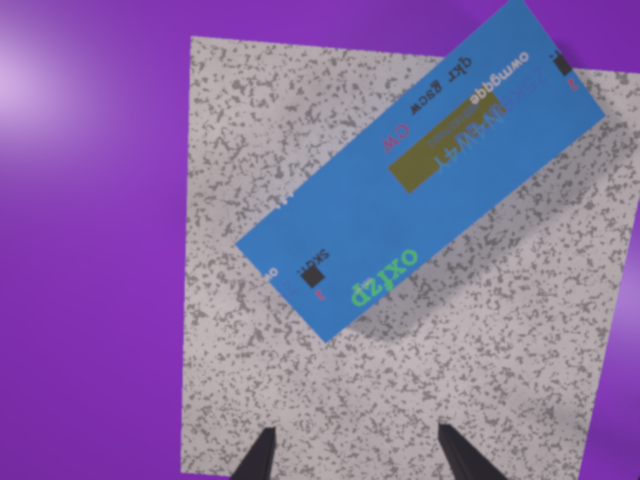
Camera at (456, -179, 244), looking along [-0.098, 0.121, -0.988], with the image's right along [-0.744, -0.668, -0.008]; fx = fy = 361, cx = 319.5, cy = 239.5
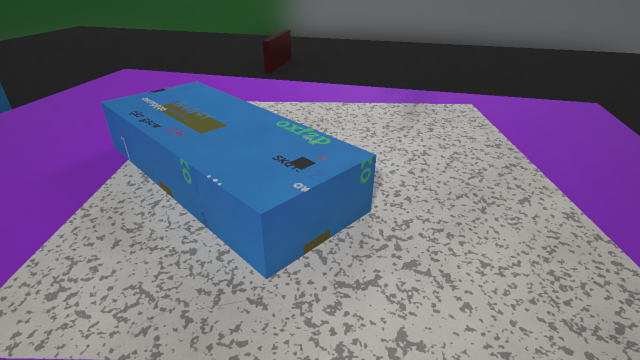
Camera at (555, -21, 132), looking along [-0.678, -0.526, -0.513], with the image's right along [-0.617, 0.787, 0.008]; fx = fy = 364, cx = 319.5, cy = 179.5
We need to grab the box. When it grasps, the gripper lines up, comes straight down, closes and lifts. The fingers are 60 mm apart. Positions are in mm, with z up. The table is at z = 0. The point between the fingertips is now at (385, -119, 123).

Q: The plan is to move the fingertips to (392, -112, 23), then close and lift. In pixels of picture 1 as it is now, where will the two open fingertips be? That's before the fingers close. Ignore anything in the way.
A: (280, 329) and (372, 327)

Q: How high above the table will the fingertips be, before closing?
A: 23 mm

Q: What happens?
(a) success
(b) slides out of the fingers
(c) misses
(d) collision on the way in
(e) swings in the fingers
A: b

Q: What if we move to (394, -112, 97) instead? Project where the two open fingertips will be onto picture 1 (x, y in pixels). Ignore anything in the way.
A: (257, 392) and (393, 389)

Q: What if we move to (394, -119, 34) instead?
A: (283, 325) and (380, 322)

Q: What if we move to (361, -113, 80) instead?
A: (315, 412) and (435, 410)

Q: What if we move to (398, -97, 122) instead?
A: (211, 452) and (369, 448)

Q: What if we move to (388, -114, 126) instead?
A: (258, 445) and (423, 442)
